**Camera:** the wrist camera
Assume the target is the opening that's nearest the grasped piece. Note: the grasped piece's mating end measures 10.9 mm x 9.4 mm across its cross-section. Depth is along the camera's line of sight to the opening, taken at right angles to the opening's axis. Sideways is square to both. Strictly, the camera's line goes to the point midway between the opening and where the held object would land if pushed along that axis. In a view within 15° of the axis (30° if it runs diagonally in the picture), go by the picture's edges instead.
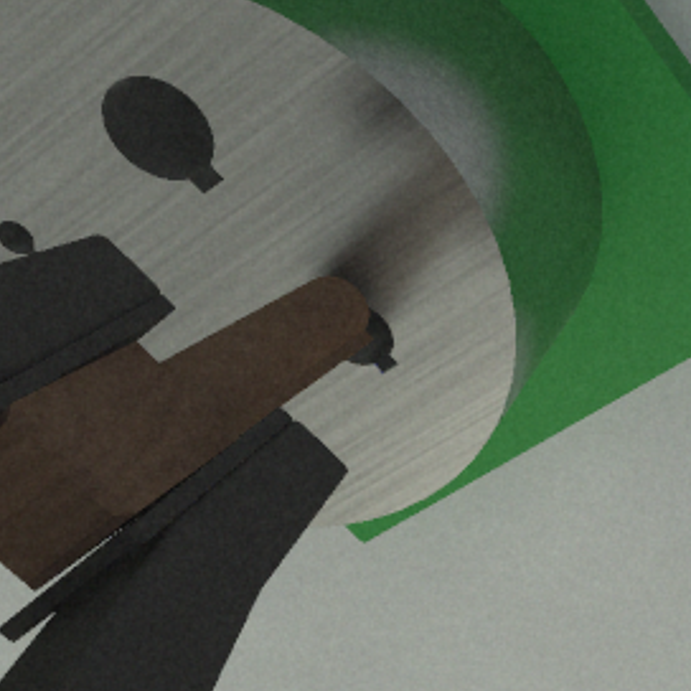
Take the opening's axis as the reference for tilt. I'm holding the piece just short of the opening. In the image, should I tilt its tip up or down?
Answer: Up
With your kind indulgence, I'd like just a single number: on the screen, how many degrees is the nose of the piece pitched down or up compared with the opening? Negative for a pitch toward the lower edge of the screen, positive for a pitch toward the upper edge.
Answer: -5°
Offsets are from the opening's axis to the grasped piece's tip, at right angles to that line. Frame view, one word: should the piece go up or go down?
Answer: down
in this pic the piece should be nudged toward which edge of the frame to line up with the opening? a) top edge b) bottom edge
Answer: b
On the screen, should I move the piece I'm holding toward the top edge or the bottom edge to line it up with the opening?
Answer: bottom
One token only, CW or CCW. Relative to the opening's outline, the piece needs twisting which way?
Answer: CW
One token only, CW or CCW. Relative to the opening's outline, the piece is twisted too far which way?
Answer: CCW
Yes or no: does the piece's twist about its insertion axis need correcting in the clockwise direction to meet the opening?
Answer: Yes
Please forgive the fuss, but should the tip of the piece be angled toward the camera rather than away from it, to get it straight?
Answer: Yes
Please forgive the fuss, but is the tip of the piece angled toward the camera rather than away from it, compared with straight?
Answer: No
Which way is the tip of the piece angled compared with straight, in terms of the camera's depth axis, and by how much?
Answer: Away from the camera, 10°
